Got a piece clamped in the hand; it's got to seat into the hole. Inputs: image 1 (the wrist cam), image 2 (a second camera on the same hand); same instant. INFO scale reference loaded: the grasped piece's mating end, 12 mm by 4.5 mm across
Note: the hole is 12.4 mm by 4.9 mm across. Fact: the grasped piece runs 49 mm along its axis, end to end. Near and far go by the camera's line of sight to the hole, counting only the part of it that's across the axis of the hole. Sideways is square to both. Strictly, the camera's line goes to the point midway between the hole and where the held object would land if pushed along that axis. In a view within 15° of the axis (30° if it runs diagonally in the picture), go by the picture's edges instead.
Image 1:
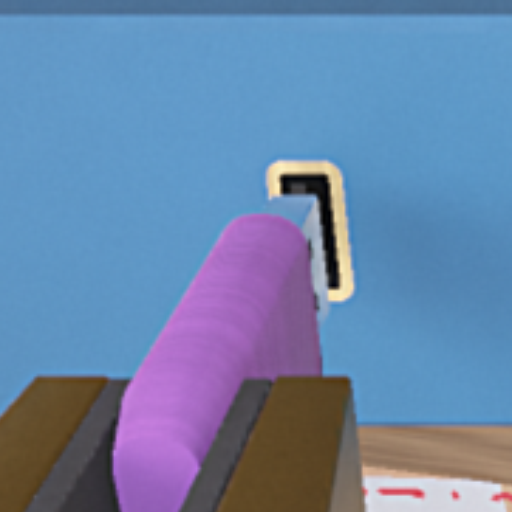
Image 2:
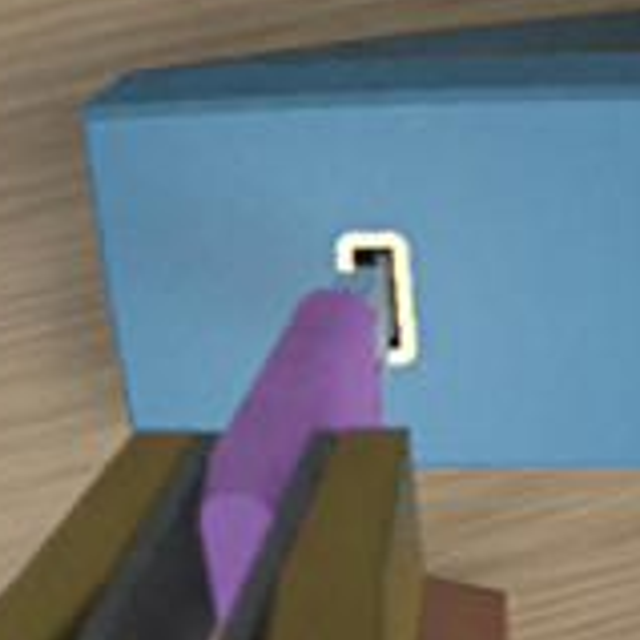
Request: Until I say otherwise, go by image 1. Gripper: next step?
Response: It's lined up and straight, so push it straight in.
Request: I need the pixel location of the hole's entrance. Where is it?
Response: (310, 232)
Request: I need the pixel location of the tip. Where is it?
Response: (300, 253)
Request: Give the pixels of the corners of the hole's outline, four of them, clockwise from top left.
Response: (278, 173), (329, 173), (342, 290), (293, 290)
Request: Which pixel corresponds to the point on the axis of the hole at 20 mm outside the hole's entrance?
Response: (268, 318)
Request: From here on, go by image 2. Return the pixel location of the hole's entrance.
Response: (376, 299)
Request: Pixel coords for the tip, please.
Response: (365, 321)
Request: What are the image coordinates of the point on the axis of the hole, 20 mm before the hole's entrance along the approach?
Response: (337, 379)
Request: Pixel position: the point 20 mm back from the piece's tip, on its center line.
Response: (324, 406)
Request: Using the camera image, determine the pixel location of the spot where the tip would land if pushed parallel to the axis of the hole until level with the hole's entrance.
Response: (376, 300)
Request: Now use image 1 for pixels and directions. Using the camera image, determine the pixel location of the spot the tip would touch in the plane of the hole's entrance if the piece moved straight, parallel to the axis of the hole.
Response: (311, 231)
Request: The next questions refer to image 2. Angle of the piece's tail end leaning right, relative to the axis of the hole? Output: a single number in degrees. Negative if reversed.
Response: 0
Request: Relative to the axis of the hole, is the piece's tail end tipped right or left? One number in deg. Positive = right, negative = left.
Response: 0
